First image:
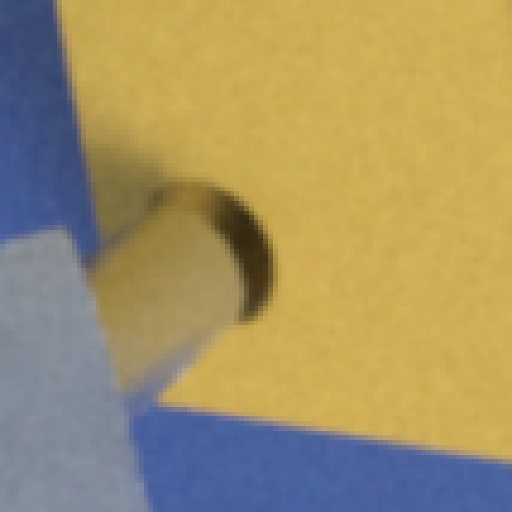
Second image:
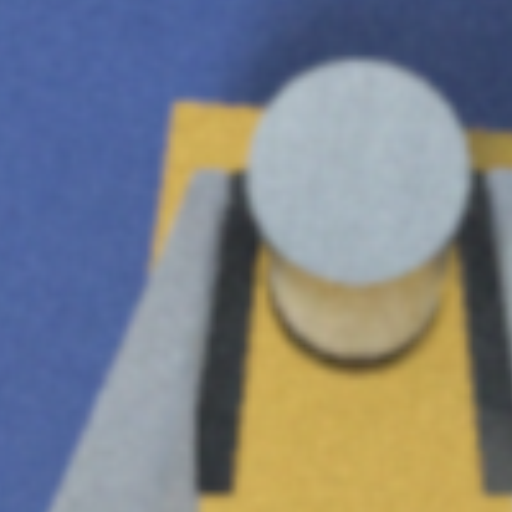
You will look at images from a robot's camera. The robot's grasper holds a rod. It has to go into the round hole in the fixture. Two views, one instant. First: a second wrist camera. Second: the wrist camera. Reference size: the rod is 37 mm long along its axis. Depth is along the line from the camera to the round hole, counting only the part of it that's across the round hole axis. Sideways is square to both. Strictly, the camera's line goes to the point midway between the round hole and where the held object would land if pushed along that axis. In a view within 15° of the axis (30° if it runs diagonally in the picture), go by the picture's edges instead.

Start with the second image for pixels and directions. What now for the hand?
It's lined up and straight, so push it straight in.
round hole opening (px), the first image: [207, 252]
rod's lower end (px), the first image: [181, 274]
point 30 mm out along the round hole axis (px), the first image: [34, 398]
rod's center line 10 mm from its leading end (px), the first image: [126, 320]
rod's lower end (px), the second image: [358, 267]
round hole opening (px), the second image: [358, 277]
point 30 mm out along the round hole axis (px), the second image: [358, 207]
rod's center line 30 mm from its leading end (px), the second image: [358, 192]
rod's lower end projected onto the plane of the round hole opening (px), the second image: [358, 277]
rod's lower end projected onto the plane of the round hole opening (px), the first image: [207, 252]
